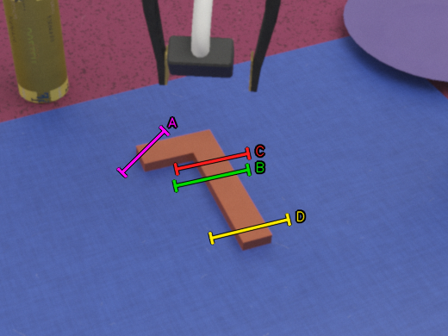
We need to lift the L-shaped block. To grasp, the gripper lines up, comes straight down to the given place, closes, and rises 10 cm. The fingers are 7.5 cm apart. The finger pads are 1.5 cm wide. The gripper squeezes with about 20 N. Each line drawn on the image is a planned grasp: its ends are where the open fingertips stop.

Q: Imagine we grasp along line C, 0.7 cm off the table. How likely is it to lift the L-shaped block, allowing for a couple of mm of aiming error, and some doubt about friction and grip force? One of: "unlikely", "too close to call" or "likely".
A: likely
